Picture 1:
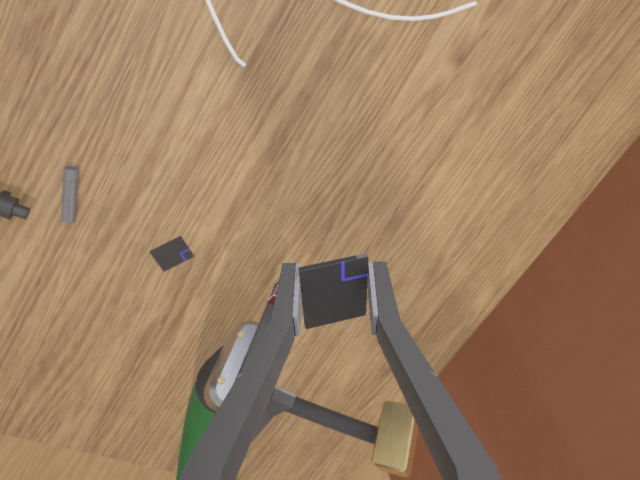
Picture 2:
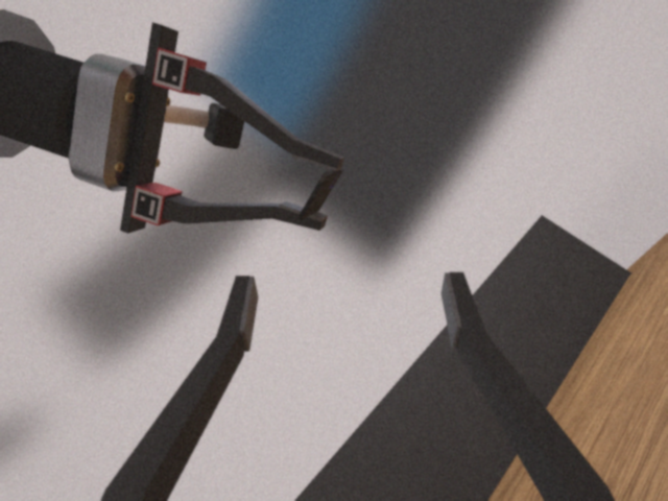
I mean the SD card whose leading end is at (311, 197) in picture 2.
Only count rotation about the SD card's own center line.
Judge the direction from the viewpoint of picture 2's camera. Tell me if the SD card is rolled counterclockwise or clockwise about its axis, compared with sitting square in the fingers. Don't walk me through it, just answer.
Clockwise
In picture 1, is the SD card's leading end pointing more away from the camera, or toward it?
Away
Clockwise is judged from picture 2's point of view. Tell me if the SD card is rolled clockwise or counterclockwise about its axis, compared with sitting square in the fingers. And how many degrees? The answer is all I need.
Clockwise, 15 degrees
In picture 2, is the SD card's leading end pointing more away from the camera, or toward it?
Toward
